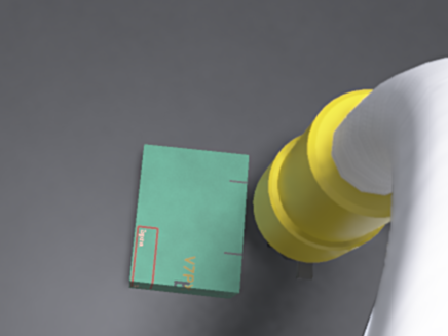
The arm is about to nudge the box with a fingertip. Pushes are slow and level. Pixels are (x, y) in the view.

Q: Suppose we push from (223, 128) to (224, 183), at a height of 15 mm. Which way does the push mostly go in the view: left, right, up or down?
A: down

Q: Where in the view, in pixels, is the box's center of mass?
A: (187, 222)

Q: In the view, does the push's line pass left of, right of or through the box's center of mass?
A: Right of it

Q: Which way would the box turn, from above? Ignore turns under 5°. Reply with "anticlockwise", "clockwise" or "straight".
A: clockwise
